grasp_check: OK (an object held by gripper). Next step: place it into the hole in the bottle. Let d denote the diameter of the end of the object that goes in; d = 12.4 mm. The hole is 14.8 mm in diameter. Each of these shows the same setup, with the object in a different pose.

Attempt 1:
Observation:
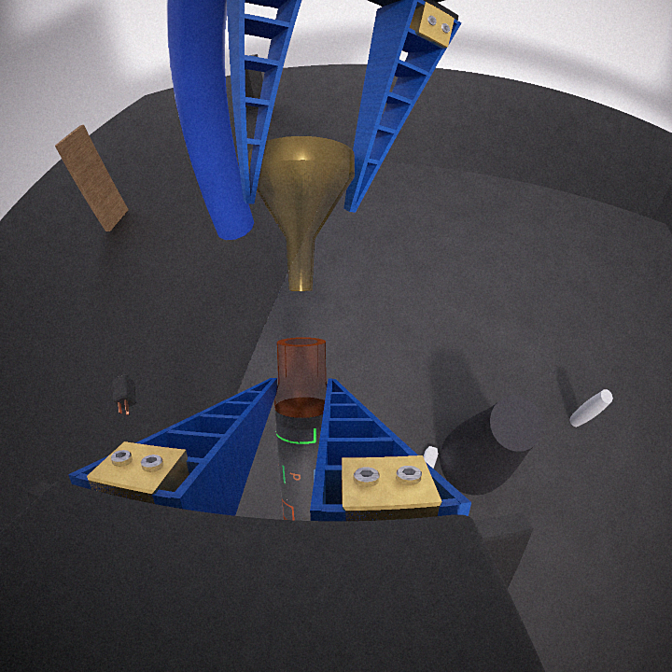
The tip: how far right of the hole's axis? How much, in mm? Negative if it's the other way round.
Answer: 0
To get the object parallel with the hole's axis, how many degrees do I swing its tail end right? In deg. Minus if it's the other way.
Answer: 0
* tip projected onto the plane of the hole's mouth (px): (301, 341)
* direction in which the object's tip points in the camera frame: [0.00, 0.99, 0.15]
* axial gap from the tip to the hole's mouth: 22 mm

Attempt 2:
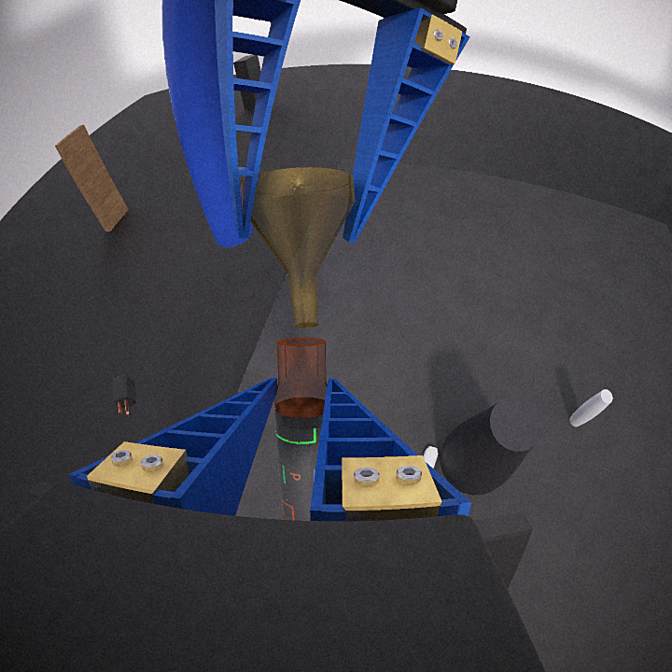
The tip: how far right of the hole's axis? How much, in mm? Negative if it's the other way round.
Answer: 2
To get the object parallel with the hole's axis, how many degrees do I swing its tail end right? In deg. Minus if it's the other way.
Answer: 4
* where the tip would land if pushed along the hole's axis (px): (306, 343)
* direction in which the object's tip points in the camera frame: [0.06, 0.98, 0.19]
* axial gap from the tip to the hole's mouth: 8 mm

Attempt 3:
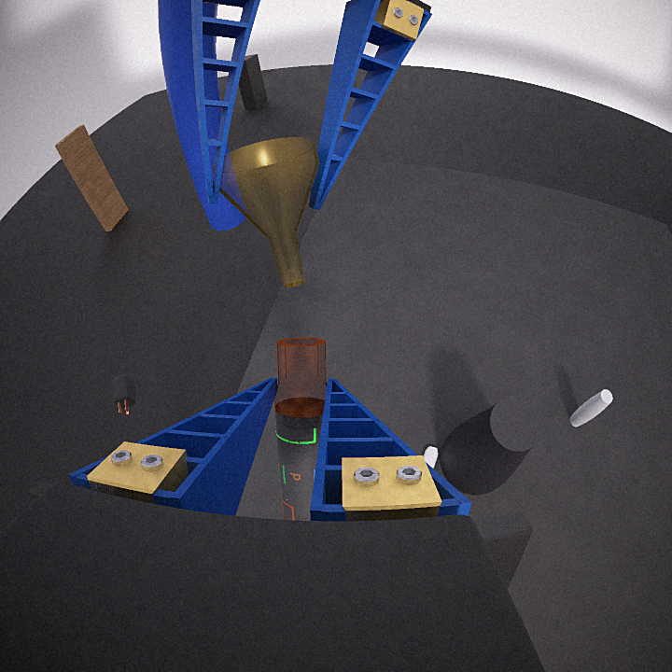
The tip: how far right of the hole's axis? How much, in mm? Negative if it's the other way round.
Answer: -3
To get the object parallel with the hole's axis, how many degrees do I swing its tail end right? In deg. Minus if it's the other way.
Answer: 13
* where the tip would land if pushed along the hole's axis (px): (295, 339)
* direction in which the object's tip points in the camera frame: [0.22, 0.93, 0.28]
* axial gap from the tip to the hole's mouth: 25 mm

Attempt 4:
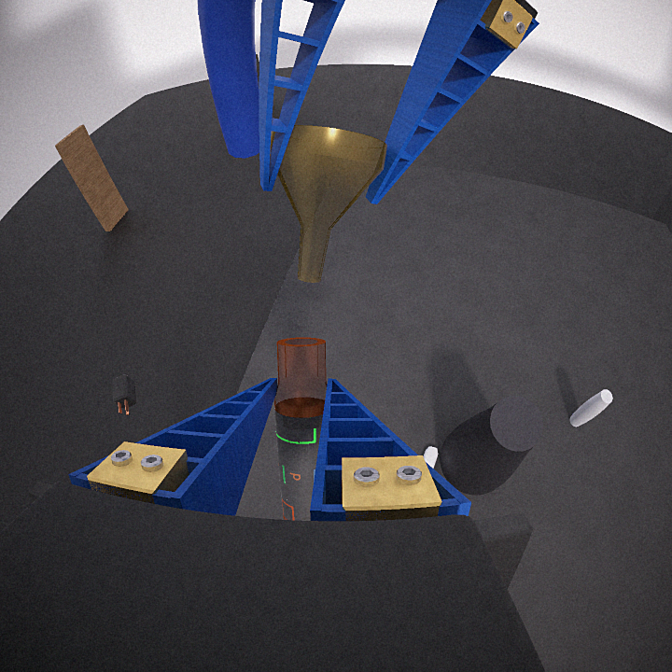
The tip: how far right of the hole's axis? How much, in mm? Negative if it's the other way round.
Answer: 4
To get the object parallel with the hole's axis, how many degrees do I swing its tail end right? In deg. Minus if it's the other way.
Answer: -7
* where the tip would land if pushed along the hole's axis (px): (309, 342)
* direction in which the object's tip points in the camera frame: [-0.15, 0.91, 0.39]
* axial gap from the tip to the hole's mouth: 27 mm

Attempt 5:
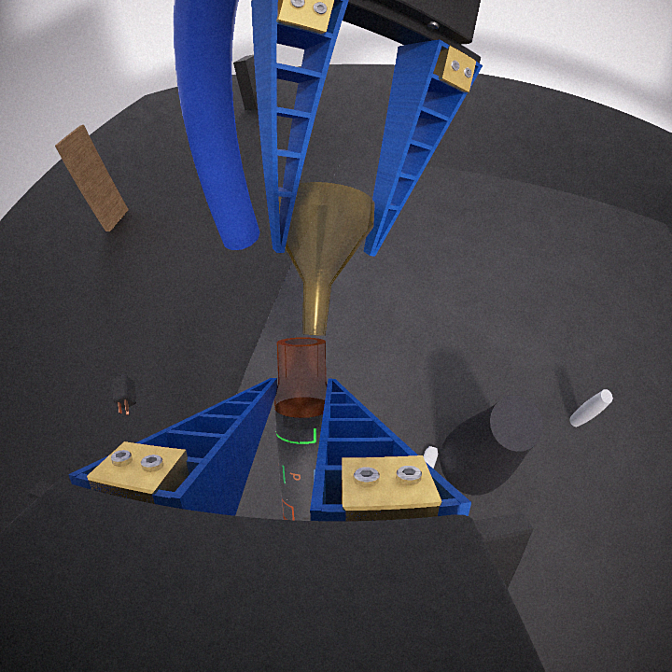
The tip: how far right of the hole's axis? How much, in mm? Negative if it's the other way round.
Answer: 6
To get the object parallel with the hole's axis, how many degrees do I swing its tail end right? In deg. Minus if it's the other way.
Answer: -5
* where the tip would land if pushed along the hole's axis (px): (314, 341)
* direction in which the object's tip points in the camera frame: [-0.07, 1.00, -0.01]
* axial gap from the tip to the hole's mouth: 3 mm
